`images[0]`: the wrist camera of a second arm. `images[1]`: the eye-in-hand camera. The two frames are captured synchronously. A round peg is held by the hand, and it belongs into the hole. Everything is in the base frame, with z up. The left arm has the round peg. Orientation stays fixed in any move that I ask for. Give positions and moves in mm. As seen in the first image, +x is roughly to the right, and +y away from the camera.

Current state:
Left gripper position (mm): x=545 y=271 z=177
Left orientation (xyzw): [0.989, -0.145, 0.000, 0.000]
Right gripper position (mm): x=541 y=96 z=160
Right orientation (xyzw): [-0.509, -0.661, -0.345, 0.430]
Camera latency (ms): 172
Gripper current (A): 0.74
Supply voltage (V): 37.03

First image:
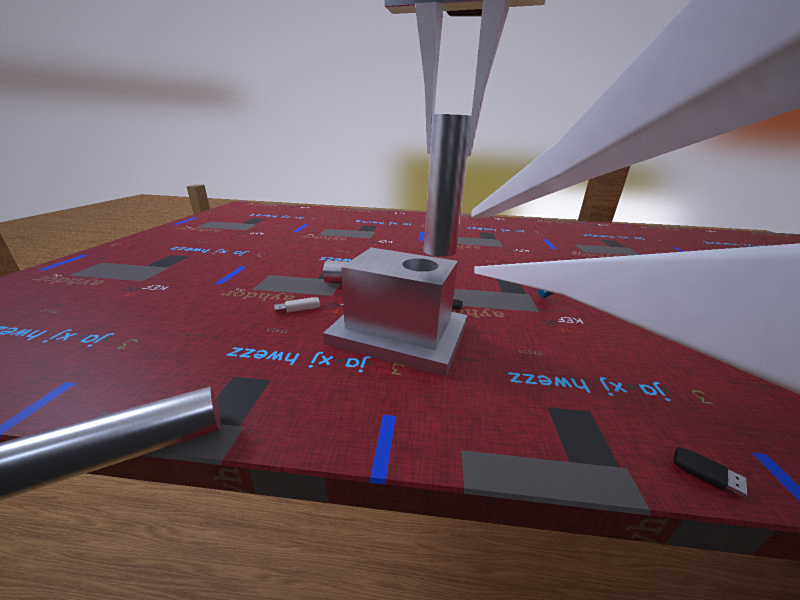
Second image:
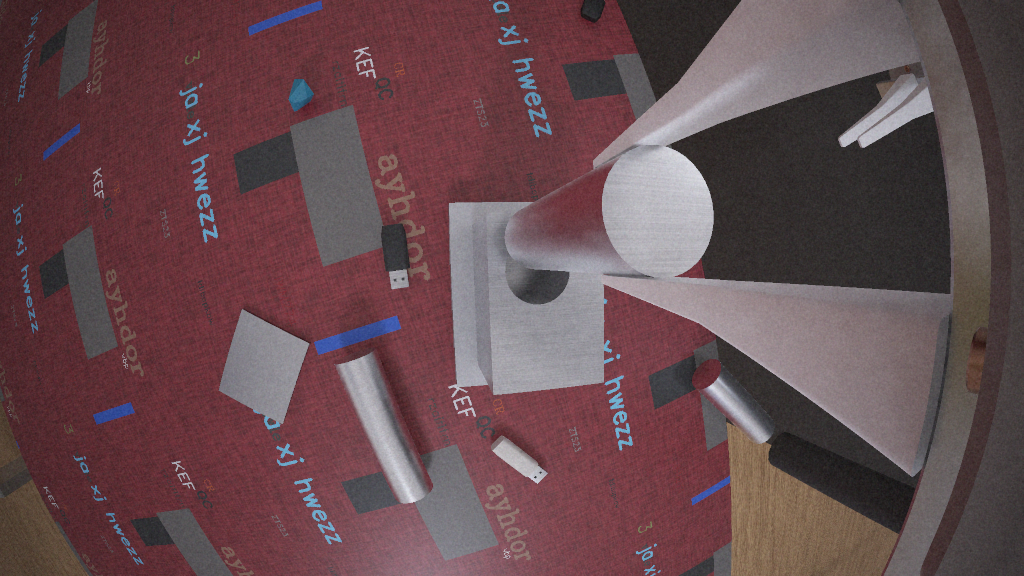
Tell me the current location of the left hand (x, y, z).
x=545 y=271 z=177
